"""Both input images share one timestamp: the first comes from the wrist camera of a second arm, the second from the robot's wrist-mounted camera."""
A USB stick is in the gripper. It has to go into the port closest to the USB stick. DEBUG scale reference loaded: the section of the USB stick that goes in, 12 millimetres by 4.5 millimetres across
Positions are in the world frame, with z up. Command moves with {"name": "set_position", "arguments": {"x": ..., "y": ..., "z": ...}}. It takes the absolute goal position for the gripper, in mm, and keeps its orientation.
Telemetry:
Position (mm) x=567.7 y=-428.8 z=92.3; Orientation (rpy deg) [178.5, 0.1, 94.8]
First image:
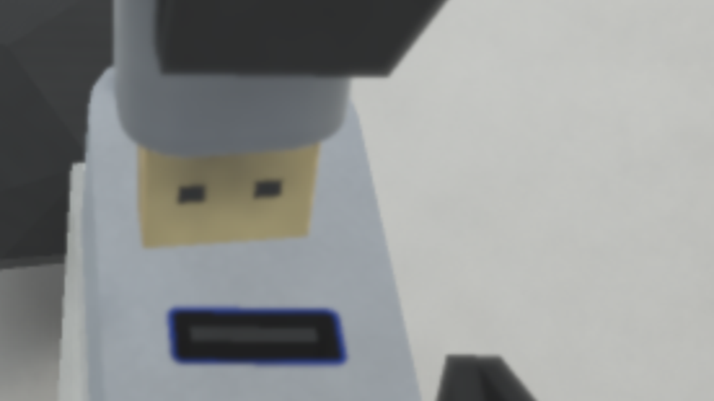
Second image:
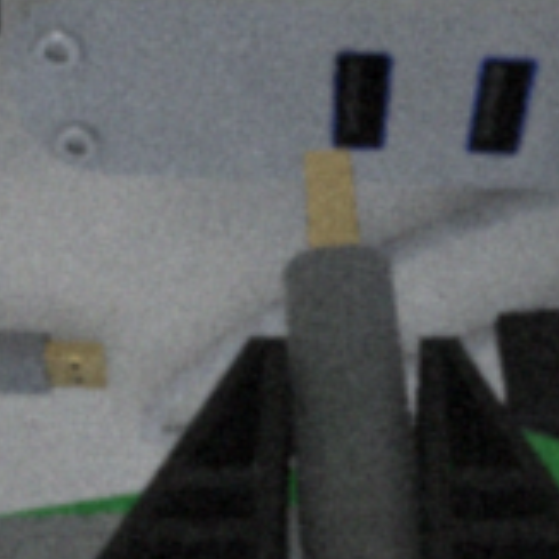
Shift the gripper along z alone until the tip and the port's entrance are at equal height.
{"name": "set_position", "arguments": {"x": 567.7, "y": -428.8, "z": 83.4}}
